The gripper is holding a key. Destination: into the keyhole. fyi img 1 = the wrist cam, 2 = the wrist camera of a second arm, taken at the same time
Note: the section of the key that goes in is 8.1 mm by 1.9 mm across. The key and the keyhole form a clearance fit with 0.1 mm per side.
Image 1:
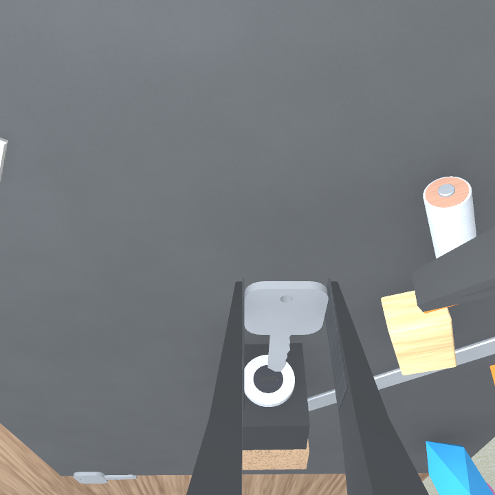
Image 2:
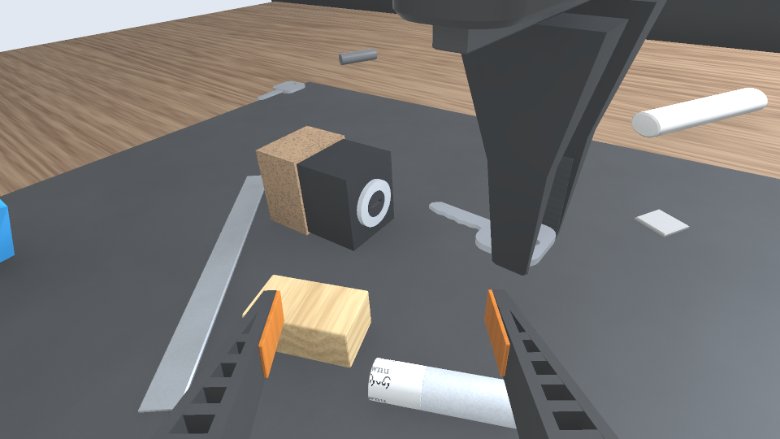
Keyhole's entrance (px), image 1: (268, 378)
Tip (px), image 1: (277, 369)
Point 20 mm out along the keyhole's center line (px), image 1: (267, 358)
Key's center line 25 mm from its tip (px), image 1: (281, 335)
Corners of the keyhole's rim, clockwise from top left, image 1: (259, 376), (277, 376), (277, 380), (259, 381)
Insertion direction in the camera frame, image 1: [0.05, 0.65, 0.75]
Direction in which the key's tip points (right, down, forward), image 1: [0.00, 0.67, 0.74]
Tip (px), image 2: (430, 205)
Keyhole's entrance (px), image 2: (376, 203)
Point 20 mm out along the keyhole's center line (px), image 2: (409, 215)
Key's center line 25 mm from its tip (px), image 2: (479, 224)
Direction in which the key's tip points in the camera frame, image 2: [-0.78, -0.33, 0.53]
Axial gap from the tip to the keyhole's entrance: 34.4 mm
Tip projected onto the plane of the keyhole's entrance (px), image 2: (370, 185)
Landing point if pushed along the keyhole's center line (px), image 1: (277, 403)
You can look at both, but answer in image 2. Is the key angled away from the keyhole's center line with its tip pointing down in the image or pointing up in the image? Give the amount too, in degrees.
3° up
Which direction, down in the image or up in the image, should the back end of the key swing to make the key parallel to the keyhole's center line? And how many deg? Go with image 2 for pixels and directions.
3° up
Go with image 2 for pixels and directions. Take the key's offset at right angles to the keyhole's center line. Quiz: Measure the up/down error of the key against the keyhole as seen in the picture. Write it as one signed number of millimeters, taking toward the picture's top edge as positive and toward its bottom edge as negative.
+7.4 mm
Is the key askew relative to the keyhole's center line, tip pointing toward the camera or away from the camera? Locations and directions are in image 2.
Away
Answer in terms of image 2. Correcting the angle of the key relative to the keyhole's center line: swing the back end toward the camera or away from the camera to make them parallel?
Away
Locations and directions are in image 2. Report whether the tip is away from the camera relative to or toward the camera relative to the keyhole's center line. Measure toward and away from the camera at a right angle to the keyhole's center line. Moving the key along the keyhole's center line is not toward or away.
Toward
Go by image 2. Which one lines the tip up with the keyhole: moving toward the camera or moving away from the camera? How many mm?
10.3 mm away
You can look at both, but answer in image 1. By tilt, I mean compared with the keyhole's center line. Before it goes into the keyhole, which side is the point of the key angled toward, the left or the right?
It's angled toward the left.
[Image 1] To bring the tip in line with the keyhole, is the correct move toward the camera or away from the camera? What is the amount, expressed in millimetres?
12.0 mm away
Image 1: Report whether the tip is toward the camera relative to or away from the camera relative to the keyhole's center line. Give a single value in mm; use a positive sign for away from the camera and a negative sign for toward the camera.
-12.0
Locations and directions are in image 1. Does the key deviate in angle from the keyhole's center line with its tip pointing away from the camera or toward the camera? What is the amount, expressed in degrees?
1° toward
